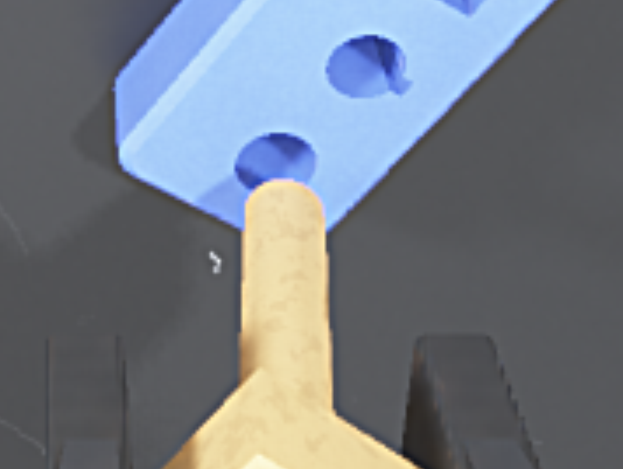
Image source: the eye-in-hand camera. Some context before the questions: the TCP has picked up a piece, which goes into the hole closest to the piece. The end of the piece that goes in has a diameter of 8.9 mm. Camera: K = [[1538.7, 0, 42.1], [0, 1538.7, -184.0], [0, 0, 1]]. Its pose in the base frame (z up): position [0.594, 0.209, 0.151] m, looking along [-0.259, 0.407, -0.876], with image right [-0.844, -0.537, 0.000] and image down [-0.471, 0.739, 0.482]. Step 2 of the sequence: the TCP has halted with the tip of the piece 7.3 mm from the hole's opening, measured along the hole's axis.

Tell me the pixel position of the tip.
(284,213)
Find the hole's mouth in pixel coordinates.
(275,164)
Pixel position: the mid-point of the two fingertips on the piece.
(264,396)
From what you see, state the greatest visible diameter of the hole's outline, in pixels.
82
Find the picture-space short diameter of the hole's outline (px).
62
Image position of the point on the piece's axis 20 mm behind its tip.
(285,332)
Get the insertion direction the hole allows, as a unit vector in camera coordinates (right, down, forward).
[0.00, -0.48, 0.88]
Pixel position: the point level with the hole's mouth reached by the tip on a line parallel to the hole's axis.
(275,168)
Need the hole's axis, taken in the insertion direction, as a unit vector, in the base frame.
[0.00, 0.00, -1.00]
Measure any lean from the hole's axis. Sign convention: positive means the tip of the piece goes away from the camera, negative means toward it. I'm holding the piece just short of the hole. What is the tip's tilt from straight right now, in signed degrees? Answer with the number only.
9
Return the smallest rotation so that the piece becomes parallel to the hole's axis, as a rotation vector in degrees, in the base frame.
[-2, -11, 0]
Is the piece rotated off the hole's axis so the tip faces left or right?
right
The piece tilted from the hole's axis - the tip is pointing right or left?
right
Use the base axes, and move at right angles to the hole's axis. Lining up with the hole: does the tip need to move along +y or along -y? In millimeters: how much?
0.5 mm -y
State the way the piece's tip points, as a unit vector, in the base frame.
[-0.19, 0.03, -0.98]
